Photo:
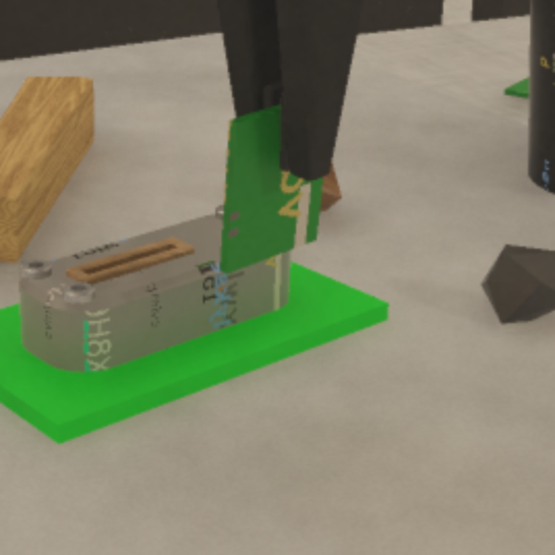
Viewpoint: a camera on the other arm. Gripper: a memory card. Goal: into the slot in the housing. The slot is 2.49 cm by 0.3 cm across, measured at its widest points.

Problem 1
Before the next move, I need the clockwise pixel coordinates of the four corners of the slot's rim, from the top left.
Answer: (80, 269), (171, 241), (180, 245), (88, 273)

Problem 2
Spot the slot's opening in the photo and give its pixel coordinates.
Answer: (131, 257)

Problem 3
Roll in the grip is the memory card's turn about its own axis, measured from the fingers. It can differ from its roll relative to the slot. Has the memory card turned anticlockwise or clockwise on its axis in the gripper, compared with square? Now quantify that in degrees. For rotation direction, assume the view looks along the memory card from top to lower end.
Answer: clockwise, 1°

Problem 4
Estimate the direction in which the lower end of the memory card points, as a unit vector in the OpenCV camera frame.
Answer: [0.00, 0.86, 0.51]

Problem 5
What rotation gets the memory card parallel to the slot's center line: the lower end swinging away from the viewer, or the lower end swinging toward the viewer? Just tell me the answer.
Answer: toward

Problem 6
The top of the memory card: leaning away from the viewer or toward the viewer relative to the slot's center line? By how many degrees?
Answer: toward, 7°

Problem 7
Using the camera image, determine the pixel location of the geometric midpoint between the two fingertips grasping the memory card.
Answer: (284, 164)

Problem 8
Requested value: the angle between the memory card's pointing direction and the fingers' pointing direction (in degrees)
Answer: 3°

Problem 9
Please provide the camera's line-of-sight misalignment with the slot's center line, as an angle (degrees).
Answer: 67°

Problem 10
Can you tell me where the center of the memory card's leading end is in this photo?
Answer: (269, 255)

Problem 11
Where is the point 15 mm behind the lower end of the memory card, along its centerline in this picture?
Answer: (274, 187)

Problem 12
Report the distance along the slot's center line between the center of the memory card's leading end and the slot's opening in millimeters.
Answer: 8.8 mm

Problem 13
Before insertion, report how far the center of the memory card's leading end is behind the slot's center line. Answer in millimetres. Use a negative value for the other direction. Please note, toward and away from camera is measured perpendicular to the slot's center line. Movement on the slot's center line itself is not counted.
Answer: -19.5

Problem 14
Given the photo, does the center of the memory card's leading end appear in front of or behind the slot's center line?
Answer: in front

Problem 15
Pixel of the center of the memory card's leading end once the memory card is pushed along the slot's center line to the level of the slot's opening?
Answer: (267, 295)

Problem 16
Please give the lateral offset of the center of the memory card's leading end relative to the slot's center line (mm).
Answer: 34.5 mm
